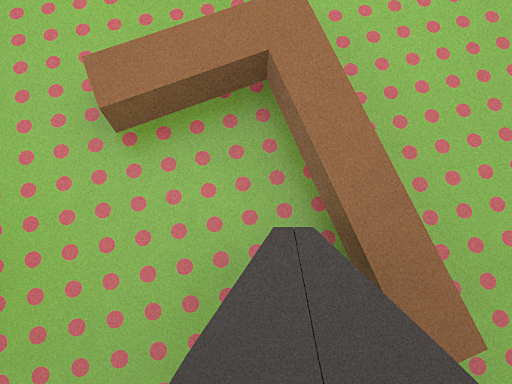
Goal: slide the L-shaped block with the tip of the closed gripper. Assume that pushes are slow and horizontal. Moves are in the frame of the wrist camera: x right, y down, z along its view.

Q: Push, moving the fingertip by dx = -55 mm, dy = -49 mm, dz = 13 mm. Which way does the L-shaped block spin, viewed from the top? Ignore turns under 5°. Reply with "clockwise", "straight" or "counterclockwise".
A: clockwise

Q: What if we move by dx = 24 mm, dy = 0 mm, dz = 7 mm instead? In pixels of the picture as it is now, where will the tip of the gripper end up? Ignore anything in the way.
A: (384, 250)

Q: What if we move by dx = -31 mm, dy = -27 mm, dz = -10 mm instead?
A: (148, 136)

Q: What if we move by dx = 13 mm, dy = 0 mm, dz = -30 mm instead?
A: (383, 279)
